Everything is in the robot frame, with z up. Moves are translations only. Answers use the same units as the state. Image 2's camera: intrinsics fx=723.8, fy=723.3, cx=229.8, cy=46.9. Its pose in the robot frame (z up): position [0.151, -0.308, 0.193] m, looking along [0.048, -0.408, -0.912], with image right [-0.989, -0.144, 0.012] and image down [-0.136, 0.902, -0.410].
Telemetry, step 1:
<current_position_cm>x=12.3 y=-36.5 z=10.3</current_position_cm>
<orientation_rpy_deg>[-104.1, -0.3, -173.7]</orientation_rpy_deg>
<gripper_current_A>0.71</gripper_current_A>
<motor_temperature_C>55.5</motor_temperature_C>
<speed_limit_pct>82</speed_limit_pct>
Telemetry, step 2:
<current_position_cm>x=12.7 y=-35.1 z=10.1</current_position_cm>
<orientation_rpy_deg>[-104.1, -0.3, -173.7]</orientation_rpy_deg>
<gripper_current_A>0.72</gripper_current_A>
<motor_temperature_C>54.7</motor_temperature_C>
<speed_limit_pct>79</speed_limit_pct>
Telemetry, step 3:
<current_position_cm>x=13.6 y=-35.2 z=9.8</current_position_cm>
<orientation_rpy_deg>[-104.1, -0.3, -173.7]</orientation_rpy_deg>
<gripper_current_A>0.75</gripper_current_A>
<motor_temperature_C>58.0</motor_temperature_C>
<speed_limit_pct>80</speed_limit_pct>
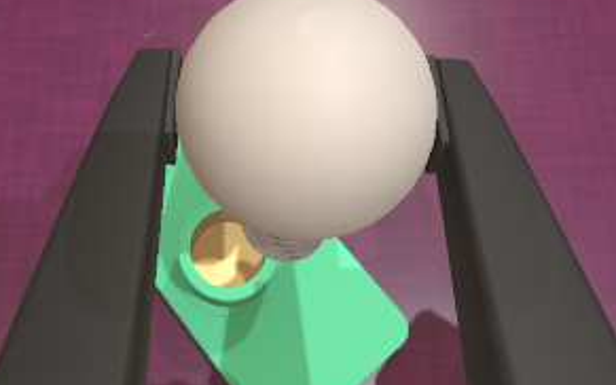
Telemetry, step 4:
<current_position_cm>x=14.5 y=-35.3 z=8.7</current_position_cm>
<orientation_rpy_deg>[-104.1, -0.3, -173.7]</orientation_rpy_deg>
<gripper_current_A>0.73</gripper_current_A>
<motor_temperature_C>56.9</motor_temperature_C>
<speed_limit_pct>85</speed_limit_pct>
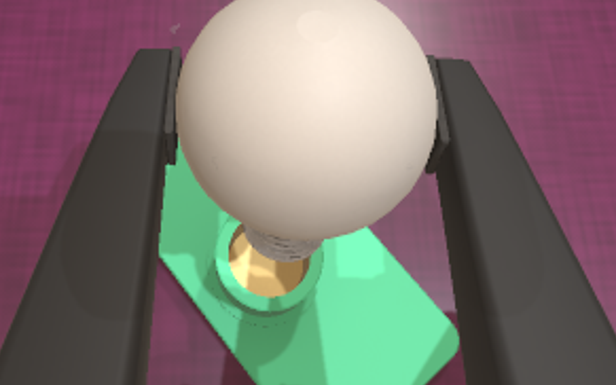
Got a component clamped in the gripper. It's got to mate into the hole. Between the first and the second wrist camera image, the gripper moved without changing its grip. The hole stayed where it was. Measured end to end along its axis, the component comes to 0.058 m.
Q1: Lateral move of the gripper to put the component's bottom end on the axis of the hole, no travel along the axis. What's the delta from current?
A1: x=0.1 y=0.2 z=0.0

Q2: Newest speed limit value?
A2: 85%

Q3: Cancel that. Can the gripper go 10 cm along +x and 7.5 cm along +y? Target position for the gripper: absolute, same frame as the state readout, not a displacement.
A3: x=24.5 y=-27.8 z=8.7
